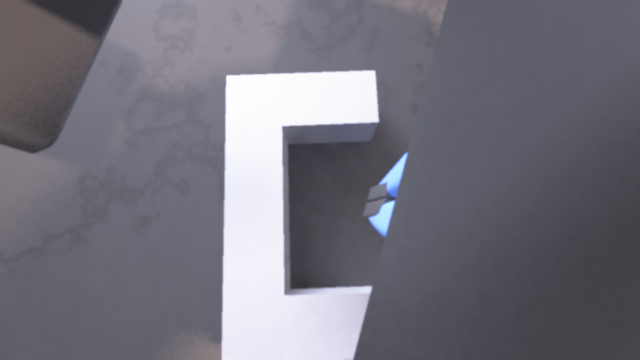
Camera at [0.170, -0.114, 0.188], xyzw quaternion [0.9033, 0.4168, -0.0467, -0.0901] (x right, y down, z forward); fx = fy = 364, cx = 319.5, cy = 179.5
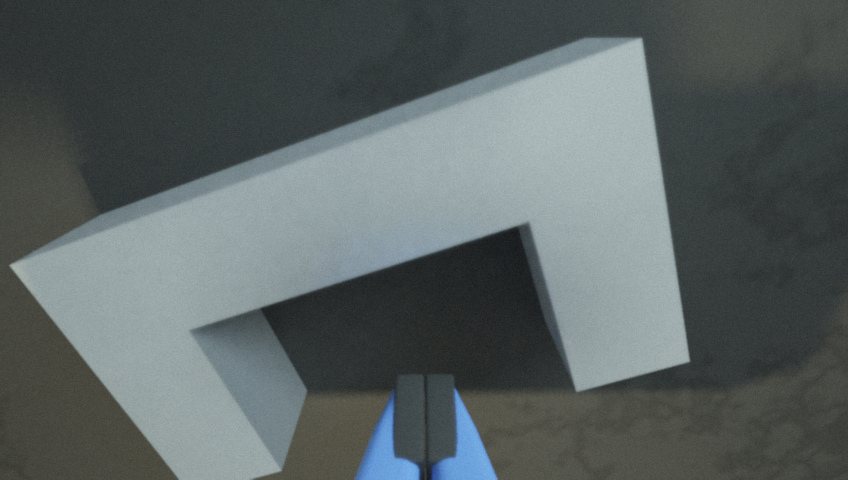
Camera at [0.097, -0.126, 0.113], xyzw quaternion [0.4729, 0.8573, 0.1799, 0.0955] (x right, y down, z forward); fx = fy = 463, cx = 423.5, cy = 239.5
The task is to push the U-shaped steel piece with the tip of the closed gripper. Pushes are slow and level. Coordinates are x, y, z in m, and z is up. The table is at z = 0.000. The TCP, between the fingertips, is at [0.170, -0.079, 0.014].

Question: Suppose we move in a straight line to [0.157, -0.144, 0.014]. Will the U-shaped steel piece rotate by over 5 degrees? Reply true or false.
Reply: true

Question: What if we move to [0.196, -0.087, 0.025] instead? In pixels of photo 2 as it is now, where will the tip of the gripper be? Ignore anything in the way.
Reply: [346, 474]

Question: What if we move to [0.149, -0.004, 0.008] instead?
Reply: [672, 434]

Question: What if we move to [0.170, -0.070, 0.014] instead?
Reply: [452, 401]
